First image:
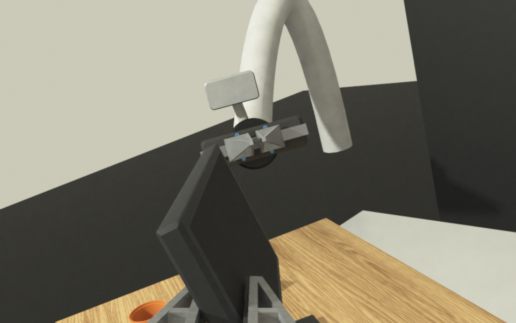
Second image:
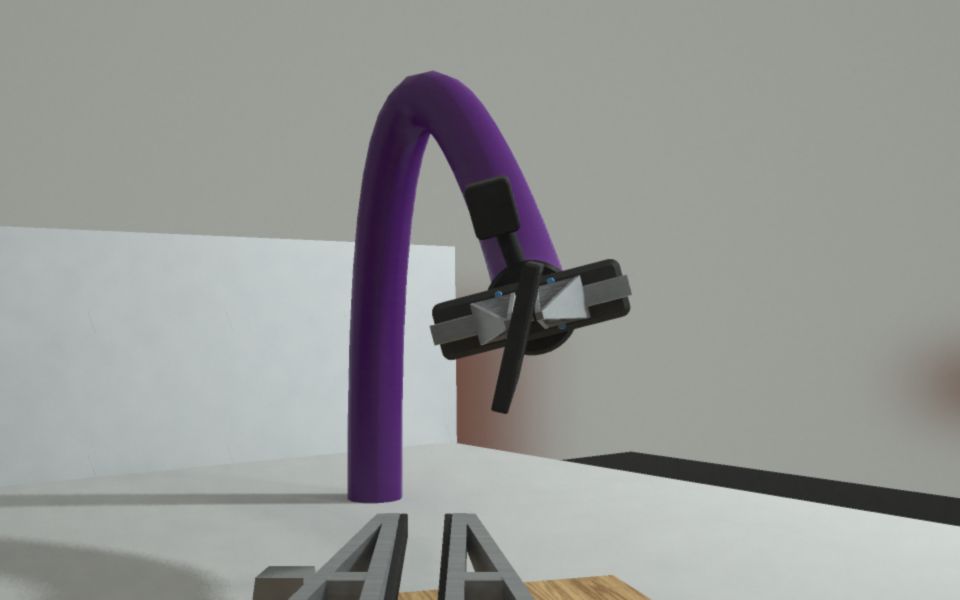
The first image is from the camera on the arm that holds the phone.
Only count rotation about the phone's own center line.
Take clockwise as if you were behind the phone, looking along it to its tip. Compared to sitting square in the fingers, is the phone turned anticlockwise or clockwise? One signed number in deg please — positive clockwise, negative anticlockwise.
-27
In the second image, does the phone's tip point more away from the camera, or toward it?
toward
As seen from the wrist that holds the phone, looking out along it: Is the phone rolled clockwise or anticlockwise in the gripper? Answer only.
anticlockwise
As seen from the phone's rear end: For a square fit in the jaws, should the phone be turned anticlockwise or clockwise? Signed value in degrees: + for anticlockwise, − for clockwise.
-27
